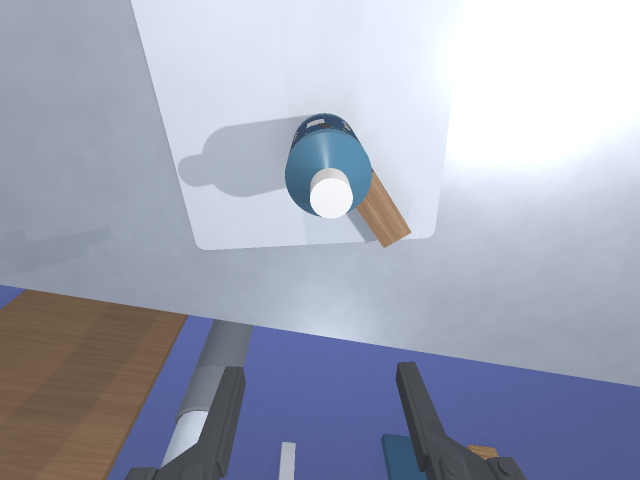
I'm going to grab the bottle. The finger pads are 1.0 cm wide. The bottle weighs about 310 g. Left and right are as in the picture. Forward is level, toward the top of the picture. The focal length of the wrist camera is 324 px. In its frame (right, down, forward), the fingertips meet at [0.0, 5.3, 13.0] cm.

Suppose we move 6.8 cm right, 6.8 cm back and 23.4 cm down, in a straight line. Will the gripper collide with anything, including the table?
No

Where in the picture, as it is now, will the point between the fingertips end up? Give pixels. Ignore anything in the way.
[376, 241]

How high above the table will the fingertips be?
2.8 cm

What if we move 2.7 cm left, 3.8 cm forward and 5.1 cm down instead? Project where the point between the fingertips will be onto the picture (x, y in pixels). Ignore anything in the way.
[263, 230]

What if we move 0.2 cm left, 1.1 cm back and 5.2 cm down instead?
[315, 308]

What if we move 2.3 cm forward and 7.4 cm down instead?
[318, 236]

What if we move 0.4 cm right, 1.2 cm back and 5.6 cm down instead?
[326, 305]

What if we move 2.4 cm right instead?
[379, 372]

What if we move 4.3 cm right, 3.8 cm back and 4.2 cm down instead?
[393, 356]

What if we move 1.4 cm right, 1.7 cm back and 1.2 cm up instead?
[356, 426]

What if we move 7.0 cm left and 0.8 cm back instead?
[150, 389]
